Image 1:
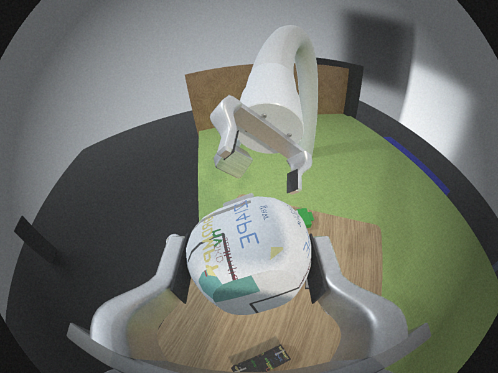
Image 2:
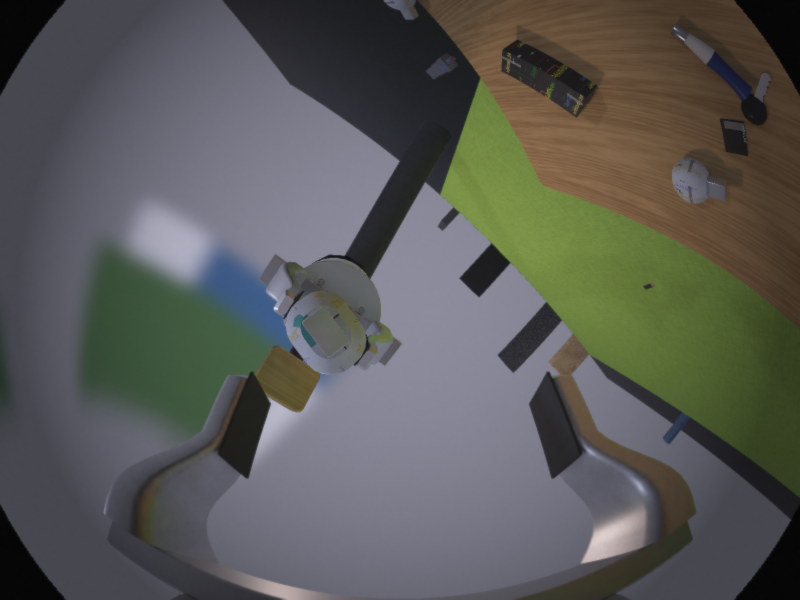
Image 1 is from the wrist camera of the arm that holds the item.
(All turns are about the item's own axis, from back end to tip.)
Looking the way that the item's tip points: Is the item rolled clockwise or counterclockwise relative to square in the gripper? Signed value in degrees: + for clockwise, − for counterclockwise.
-19

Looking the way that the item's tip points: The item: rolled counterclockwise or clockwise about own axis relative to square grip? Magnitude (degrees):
19° counterclockwise

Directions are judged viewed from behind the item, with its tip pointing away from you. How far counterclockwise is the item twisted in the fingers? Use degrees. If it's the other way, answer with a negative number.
19

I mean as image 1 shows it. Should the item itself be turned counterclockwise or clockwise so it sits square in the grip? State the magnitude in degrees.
19° clockwise

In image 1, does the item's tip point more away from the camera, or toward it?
away
